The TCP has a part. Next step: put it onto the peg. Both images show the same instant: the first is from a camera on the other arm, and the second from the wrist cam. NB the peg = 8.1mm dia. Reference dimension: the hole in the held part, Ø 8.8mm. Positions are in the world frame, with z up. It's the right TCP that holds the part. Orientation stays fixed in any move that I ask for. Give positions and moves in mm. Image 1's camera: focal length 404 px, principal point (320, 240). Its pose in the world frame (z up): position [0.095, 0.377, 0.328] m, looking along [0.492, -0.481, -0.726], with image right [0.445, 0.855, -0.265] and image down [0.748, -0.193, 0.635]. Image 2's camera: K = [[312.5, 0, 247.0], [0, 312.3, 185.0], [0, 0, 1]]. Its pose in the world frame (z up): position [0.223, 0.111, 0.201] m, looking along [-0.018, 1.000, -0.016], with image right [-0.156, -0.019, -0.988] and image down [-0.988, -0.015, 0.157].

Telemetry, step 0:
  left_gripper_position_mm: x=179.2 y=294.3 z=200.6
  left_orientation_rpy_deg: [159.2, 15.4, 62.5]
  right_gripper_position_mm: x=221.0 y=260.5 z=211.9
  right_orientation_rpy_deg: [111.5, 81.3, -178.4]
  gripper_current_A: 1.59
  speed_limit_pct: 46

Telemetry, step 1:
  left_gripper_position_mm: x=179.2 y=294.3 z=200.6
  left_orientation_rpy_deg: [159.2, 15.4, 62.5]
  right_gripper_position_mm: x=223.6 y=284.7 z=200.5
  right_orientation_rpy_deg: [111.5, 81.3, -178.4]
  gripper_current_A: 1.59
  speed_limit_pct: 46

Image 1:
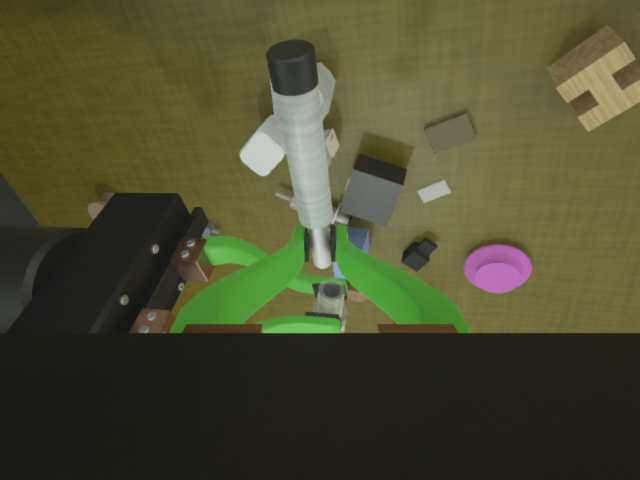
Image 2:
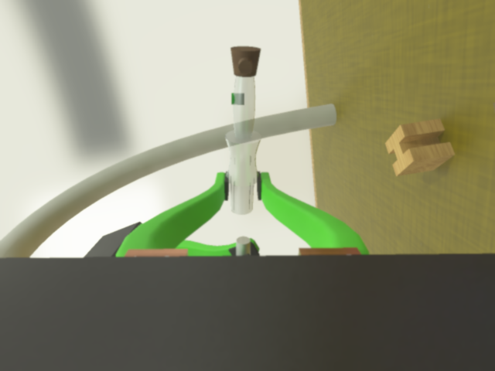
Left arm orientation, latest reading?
[159.2, 15.4, 62.5]
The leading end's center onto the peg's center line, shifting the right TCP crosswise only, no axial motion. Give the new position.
x=222.5 y=282.5 z=199.6
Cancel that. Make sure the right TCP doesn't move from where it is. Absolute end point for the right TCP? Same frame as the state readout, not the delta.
x=223.6 y=284.7 z=200.5
